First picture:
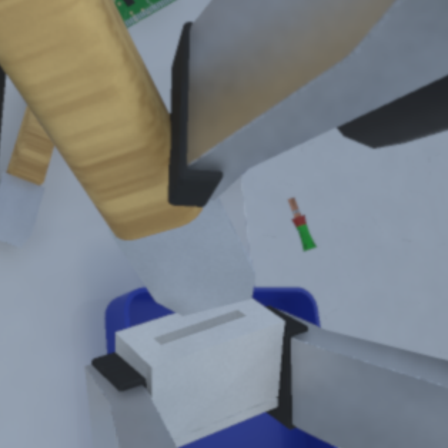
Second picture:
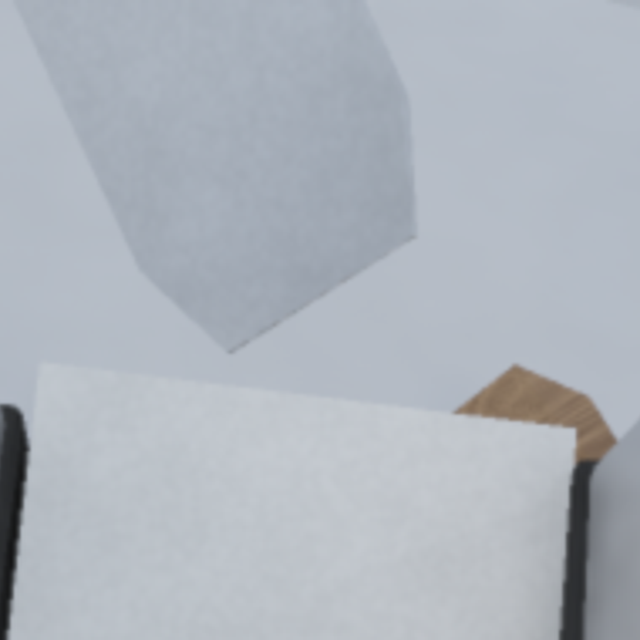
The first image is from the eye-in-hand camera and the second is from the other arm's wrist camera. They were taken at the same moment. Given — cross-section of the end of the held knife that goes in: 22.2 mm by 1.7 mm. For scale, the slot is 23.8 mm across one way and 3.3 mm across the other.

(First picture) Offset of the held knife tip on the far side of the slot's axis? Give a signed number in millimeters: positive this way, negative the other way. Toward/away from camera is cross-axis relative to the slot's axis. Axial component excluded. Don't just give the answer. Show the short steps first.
The first picture: tip at (216,306), slot at (200,326)
The second picture: tip at (319,296), slot at (301,438)
Let g be the gap along the axis, d the offset away from the first picture's camera, and s the offset to the right in the first picture
s ≈ 3.3 mm
In the first picture it looks 4.6 mm out along the axis: 0.84 g + 0.53 d - 0.01 s = 4.6
In the second picture it looks 9.5 mm out along the axis: 0.93 g - 0.3 d + 0.2 s = 9.5
Solving: g = 8.2 mm, d = -4.2 mm
=> -4.2

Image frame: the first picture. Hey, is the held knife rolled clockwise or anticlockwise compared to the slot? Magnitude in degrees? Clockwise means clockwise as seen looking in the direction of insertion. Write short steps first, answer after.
Across its tip, its midline runs from (182,314) to (251,297)
Matched to the slot, that would run from (189,330) to (242,282)
So it's rolled about 34° clockwise
=> 34 degrees clockwise

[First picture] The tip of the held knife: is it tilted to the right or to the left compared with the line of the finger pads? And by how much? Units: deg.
28 degrees right

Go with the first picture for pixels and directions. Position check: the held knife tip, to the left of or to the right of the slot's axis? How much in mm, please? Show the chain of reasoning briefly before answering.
Tip at (216,306), slot at (200,326)
Gap along the axis ≈ 8.2 mm
Pushed straight in, it lands at (214,337)
Its miss has a component of 14.5 px to the right
Scale that way ≈ 4.46 px/mm
Offset = 14.5 / 4.46 = 3.3 mm
=> 3.3 mm right

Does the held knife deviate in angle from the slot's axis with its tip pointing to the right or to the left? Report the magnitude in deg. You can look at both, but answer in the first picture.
20 degrees right

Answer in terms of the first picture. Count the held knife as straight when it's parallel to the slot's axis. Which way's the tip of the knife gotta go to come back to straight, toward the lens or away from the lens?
Toward

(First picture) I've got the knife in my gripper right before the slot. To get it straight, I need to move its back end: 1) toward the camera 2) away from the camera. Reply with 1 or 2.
2

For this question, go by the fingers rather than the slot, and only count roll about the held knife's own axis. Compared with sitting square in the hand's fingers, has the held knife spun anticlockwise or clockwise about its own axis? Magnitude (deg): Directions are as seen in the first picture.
1 degree anticlockwise
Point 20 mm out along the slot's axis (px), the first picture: (203,248)
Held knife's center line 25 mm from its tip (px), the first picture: (176,237)
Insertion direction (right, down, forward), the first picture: [0.02, 0.91, 0.41]
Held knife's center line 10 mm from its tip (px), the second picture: (257,161)
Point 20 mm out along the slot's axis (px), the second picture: (326,172)
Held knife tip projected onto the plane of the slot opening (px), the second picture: (308,410)
